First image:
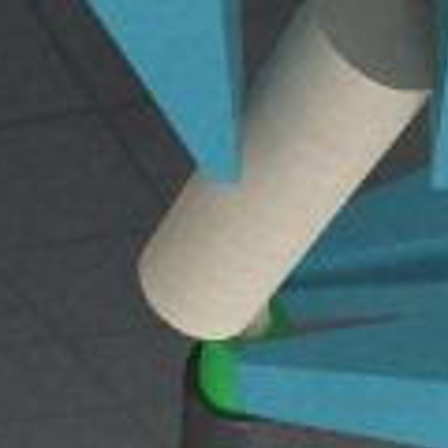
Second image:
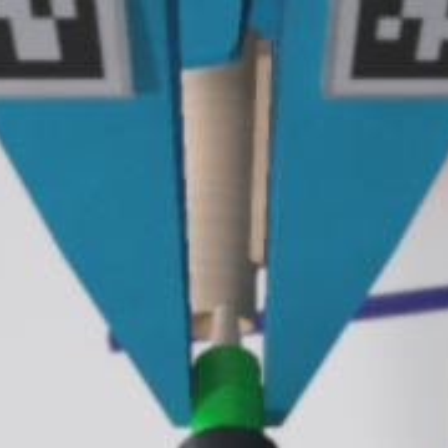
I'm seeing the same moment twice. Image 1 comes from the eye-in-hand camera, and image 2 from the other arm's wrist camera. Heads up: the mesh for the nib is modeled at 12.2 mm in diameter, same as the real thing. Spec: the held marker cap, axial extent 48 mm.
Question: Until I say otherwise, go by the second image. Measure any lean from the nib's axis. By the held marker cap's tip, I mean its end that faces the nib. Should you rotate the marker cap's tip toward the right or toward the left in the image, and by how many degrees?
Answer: Toward the right, 3°

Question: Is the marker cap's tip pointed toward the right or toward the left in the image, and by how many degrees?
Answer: Toward the left, 3°

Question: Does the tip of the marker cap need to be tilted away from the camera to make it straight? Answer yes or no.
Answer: no

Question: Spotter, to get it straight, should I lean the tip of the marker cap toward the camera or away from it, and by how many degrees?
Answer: Toward the camera, 22°

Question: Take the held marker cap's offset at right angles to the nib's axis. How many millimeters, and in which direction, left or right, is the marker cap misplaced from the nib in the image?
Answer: 2.6 mm, left

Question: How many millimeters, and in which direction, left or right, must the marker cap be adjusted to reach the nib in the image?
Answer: 2.6 mm, right

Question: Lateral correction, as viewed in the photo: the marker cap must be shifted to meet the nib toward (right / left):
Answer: Right

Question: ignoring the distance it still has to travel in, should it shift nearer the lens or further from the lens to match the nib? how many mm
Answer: nearer the lens, 7.8 mm
